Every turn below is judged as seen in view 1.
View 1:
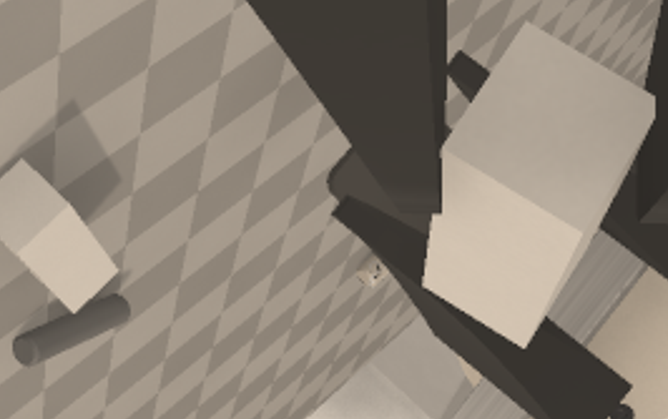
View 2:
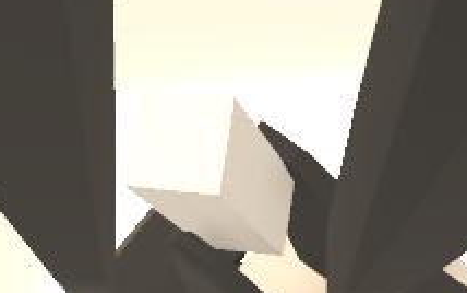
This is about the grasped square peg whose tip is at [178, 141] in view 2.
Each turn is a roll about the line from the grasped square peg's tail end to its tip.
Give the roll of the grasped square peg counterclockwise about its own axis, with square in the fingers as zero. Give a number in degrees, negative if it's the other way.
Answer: -30

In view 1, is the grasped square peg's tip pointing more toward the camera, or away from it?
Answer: Away

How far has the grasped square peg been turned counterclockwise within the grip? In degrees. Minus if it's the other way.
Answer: -30
